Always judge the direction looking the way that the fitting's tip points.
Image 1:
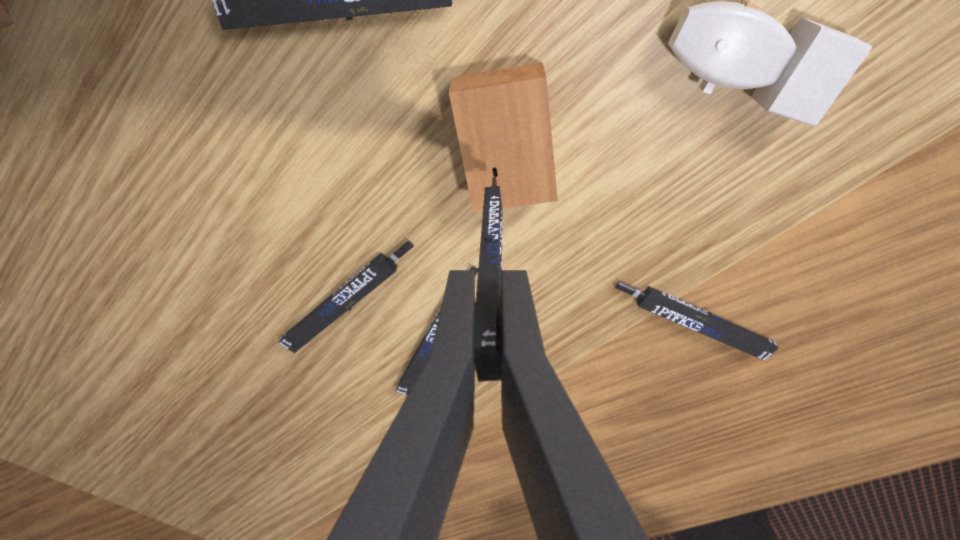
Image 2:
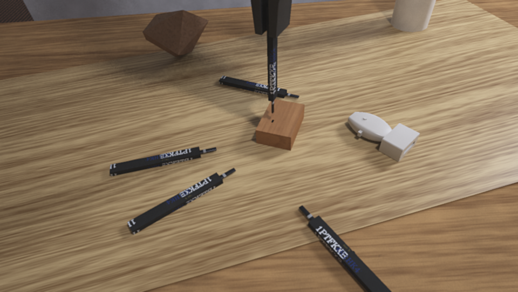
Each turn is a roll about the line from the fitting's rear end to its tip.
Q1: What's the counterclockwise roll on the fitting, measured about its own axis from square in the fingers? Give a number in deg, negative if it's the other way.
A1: +7
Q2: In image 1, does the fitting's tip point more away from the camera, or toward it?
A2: Away
